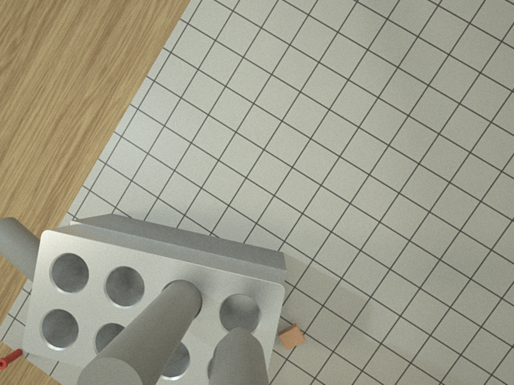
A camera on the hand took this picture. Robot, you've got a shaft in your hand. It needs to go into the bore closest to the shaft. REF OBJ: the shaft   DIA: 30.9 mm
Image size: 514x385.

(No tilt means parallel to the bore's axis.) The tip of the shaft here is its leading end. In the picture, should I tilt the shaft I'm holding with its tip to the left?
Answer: No

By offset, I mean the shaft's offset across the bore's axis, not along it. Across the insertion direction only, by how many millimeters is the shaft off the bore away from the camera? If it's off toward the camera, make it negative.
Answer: +5 mm

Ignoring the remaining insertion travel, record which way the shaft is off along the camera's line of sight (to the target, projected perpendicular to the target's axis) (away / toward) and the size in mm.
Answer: Away, 5 mm

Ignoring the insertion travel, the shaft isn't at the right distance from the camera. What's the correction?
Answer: Bring it closer to the camera.

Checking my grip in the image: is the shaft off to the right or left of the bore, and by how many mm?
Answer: Right, 3 mm

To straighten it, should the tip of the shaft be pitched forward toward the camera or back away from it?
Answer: The tip should be pitched forward toward the camera.

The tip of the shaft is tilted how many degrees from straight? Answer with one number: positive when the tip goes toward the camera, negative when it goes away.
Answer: -4°

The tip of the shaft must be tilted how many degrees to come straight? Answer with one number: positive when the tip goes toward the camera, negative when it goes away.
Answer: +4°
